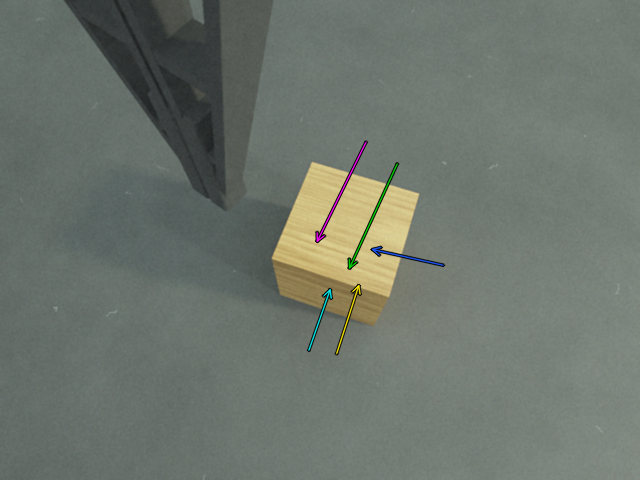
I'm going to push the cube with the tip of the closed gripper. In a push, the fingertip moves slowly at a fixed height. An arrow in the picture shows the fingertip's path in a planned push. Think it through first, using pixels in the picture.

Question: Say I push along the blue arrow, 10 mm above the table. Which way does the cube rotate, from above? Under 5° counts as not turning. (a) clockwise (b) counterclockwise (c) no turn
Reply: Center of mass: [344, 248]
Path: [443, 265] to [372, 249]
Looking along the push, its line passes 8 mm right of the center of mass.
Pushing on the right turns it counterclockwise.
Answer: b
